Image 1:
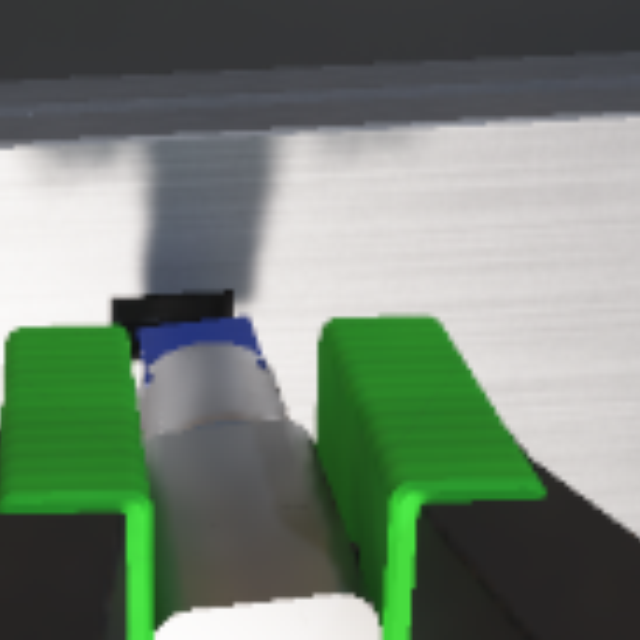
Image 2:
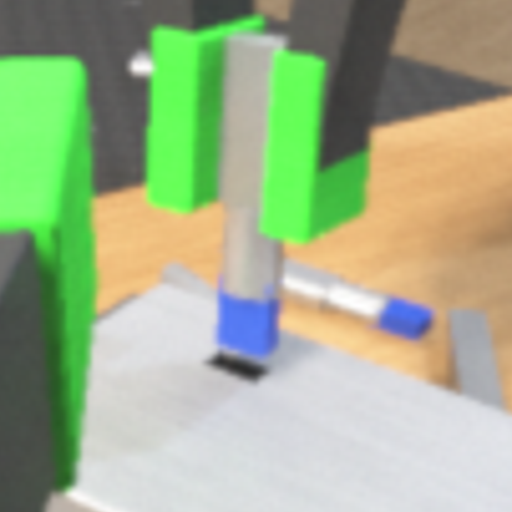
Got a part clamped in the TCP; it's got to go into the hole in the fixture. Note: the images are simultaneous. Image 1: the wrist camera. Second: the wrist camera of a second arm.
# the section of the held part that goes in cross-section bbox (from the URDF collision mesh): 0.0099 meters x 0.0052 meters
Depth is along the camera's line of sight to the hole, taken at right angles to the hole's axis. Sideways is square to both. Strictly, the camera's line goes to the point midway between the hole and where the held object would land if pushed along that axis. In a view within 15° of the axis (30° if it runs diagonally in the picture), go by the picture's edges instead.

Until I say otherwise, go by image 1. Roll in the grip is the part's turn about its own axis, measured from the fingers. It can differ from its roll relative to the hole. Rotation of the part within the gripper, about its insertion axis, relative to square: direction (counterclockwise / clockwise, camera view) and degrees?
counterclockwise, 5.5°
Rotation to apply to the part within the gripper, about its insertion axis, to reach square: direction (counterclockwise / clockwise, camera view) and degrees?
clockwise, 5.5°
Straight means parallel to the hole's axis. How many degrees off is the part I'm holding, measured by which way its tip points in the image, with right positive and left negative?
2.7°
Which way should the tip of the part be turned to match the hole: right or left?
Left
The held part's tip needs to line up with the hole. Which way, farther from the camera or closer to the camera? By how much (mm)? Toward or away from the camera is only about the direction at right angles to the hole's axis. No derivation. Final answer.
0.6 mm closer
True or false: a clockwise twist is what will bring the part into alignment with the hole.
True
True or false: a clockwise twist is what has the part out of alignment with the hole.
False
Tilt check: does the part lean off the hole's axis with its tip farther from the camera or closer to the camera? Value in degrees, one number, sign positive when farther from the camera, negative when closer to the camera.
6.4
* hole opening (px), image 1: x=172, y=327
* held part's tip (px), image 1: x=196, y=348
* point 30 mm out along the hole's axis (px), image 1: x=229, y=484
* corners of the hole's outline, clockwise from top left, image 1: x=116, y=302, x=227, y=296, x=226, y=350, x=117, y=357
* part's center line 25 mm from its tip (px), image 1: x=221, y=457
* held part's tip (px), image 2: x=246, y=347
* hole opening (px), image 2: x=237, y=366
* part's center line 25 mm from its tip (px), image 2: x=255, y=215
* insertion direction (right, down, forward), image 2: [-0.08, 0.89, 0.45]
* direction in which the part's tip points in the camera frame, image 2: [-0.06, 0.94, 0.34]
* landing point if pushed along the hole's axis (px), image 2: x=244, y=369
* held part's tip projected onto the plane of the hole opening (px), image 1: x=188, y=327
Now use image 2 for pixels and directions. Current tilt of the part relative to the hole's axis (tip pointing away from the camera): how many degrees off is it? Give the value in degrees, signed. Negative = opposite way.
-6.7
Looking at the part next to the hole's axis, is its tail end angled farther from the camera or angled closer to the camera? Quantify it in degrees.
6.7 degrees farther
